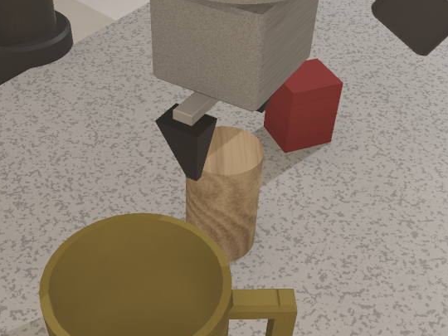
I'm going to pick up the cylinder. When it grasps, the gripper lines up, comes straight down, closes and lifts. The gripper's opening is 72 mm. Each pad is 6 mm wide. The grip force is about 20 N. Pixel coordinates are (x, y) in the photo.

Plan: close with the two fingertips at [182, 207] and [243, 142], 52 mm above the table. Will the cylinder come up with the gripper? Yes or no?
Yes
